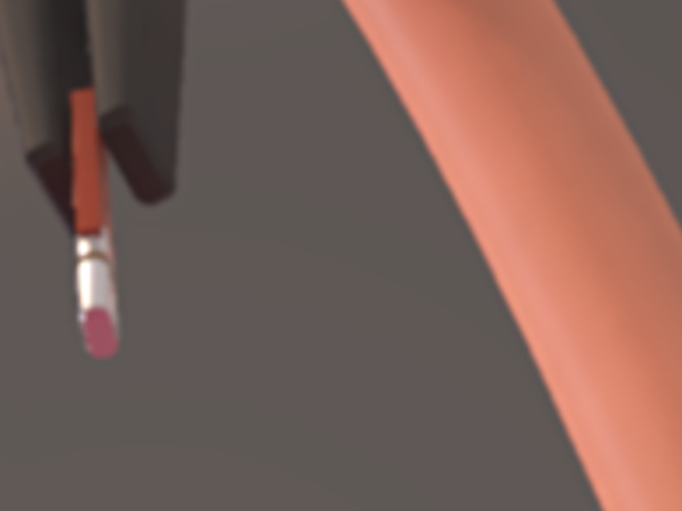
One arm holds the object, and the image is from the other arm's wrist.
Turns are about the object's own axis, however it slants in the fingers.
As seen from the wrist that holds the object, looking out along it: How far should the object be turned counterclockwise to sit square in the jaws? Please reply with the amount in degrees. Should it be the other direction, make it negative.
-17
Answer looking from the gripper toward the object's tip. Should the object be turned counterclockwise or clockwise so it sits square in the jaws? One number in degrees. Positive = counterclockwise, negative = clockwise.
-17
